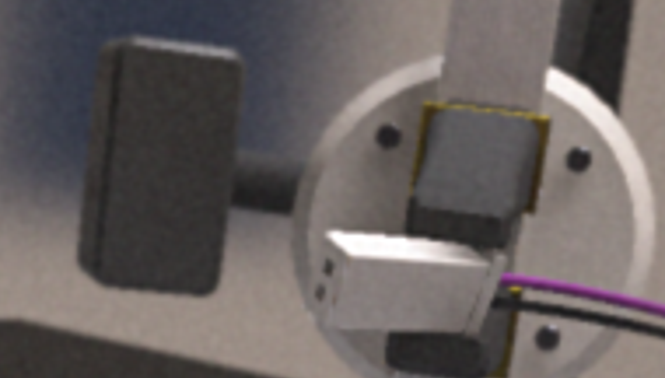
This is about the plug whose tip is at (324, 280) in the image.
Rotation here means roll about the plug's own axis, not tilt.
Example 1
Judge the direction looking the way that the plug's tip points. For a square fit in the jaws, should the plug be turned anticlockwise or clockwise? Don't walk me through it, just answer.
clockwise

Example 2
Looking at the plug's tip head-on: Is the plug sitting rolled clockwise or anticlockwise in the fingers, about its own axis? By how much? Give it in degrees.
18.4 degrees clockwise

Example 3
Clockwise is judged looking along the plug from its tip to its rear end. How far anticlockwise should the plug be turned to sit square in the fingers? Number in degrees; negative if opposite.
18.4
